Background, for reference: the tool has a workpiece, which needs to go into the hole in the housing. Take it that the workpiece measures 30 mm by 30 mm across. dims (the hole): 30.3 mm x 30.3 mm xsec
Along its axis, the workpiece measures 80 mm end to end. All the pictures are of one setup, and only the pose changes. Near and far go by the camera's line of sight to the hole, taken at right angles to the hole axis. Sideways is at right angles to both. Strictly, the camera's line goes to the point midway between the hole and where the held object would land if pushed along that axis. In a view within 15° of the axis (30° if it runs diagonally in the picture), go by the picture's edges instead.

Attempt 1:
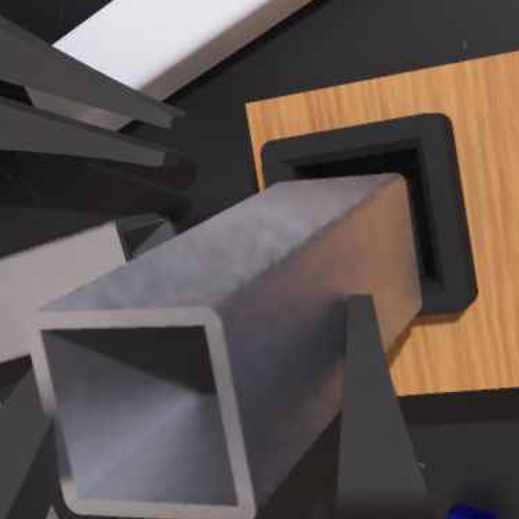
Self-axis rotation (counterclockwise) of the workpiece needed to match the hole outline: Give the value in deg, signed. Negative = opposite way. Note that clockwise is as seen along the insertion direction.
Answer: 4.1

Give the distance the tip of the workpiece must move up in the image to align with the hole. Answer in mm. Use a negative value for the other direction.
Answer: 3.7

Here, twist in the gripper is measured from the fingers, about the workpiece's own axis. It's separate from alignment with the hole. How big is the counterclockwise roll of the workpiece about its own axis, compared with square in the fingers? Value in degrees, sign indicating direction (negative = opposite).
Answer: 8.3

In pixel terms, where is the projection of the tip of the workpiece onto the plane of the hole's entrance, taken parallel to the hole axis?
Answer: (368, 239)

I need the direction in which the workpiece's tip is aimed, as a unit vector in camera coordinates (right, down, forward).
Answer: [0.31, -0.24, 0.92]

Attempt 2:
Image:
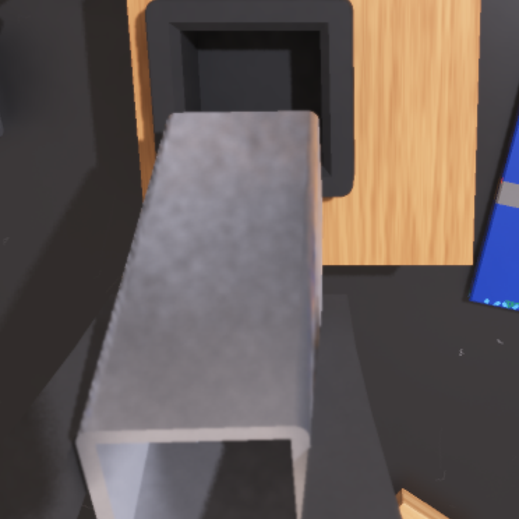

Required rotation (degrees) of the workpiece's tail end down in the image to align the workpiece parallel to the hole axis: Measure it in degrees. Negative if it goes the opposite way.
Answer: -18.4

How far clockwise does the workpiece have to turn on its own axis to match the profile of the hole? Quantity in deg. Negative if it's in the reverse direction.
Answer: 0.0

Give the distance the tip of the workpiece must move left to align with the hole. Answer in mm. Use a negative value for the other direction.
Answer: 1.0

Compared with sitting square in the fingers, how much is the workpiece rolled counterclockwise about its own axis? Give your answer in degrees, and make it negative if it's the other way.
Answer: -0.4

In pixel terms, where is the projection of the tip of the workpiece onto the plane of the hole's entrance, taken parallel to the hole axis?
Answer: (258, 154)

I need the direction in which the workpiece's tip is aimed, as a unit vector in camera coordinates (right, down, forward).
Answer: [-0.04, -0.59, 0.81]

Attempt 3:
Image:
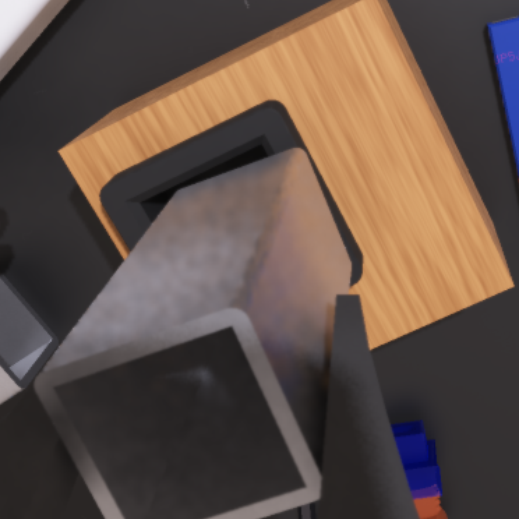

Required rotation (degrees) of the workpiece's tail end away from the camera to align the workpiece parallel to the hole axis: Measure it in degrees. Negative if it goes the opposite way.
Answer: -0.6

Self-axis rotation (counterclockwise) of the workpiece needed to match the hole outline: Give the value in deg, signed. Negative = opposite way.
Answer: 5.4

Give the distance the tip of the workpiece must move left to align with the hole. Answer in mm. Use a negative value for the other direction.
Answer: 5.9

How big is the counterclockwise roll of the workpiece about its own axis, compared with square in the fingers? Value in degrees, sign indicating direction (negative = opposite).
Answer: 20.5

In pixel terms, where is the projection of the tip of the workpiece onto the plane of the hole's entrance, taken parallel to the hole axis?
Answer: (267, 223)

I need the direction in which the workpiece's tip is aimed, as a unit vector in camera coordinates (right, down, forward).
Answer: [0.01, -0.31, 0.95]

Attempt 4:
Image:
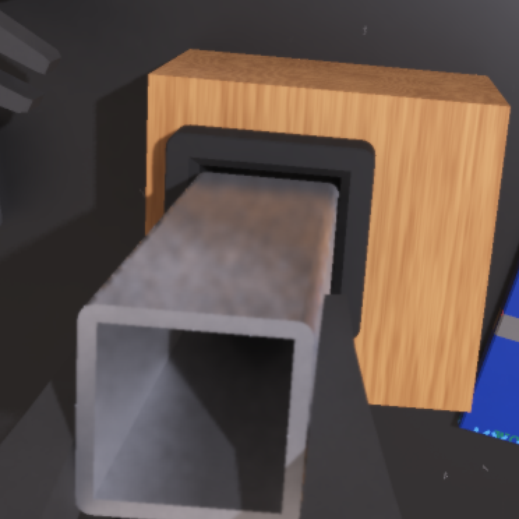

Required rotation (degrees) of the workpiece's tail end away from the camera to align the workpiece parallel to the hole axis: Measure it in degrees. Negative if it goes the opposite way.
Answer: 2.1

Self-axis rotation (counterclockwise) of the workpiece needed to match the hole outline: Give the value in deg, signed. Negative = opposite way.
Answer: 0.2

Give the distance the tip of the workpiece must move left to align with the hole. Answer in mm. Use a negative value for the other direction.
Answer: -0.1

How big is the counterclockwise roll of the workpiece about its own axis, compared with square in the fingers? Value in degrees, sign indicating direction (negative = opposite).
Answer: -5.4

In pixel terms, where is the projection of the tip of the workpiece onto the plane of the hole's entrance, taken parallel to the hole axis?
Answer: (265, 241)

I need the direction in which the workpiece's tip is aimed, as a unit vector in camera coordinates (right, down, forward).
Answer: [-0.01, -0.24, 0.97]

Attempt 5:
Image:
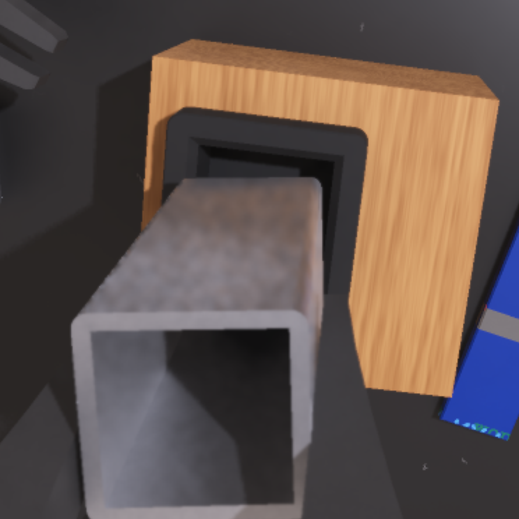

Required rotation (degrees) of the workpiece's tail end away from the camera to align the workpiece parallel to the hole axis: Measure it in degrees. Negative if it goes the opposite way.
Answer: 1.7

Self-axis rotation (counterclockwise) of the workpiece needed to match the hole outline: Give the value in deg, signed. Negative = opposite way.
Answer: -7.3

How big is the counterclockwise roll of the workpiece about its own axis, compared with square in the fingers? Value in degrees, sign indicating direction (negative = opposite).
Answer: 0.0

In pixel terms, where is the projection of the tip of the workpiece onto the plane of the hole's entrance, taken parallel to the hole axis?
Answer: (258, 231)

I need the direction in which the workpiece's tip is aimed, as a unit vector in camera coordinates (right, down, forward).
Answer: [-0.04, -0.24, 0.97]

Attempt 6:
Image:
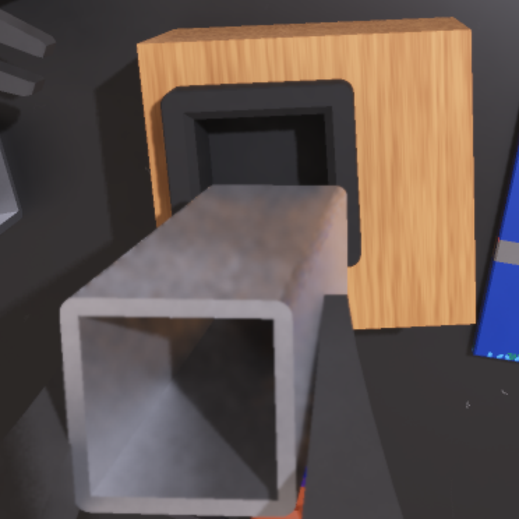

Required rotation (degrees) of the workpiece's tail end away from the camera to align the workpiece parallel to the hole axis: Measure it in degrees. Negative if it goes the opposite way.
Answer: 1.8

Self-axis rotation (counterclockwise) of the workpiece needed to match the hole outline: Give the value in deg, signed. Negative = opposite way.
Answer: 2.3

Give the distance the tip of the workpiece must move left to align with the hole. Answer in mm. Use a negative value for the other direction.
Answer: 8.4

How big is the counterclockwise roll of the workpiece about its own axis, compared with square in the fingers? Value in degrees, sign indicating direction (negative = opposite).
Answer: 0.0

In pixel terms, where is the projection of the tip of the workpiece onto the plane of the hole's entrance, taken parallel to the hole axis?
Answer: (285, 224)

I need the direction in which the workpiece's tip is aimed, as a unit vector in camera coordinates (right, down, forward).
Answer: [0.05, -0.20, 0.98]

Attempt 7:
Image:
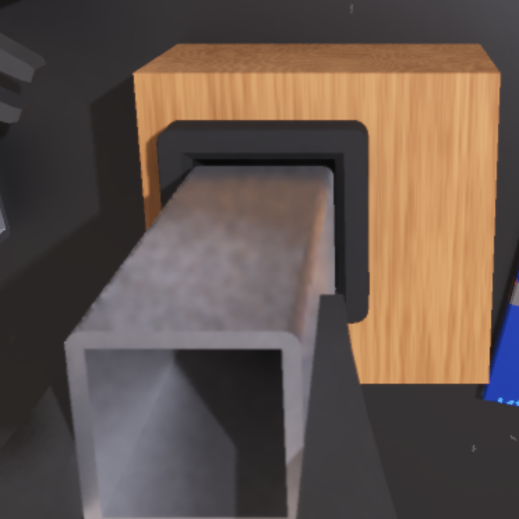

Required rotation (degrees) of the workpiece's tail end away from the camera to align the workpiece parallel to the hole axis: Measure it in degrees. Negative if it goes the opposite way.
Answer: 0.0

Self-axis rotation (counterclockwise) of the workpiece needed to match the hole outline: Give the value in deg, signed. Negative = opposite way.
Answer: 0.0

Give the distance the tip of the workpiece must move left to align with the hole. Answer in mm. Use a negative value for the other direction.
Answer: 0.0

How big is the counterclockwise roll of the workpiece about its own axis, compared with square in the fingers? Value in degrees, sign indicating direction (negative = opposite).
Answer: 0.0

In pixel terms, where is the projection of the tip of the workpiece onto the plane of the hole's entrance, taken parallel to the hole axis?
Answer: (265, 229)

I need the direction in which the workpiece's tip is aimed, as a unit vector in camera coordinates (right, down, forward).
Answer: [0.00, -0.30, 0.95]

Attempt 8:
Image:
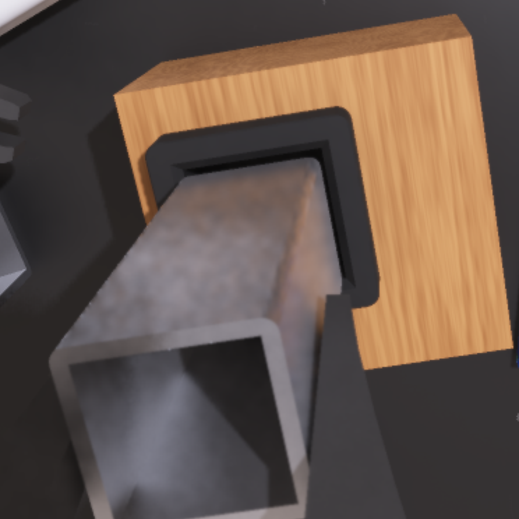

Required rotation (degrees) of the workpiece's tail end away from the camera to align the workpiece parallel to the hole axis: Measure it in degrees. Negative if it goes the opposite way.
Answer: 0.0

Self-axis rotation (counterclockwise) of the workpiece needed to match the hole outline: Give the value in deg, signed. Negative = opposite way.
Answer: 0.0

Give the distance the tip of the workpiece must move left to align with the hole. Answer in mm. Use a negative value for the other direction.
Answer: -0.1

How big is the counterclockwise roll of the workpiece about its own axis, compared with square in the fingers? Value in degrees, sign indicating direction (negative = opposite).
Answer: 9.3

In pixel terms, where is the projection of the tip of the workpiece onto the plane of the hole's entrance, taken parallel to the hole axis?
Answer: (264, 227)

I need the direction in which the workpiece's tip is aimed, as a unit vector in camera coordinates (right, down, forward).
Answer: [0.00, -0.30, 0.95]
